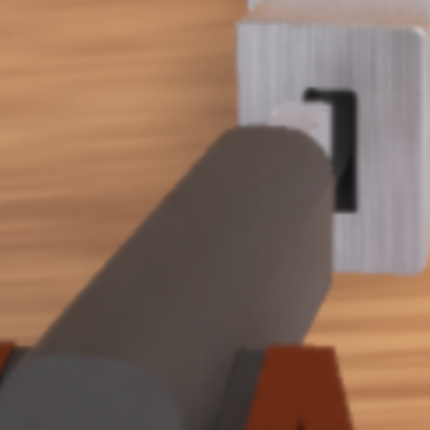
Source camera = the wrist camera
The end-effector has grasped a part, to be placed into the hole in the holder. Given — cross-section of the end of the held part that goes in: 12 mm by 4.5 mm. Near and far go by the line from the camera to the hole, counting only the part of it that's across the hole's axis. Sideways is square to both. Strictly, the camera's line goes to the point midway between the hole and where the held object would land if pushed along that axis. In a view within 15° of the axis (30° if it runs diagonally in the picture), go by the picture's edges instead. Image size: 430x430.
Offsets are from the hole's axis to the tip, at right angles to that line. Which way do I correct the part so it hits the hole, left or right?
right
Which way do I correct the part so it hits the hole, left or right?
right
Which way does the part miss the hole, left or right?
left
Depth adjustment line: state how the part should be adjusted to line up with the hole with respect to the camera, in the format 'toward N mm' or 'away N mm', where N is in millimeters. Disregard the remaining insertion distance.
away 1.0 mm
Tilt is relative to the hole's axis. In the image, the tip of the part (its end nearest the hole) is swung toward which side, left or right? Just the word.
right
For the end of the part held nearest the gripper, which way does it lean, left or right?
left
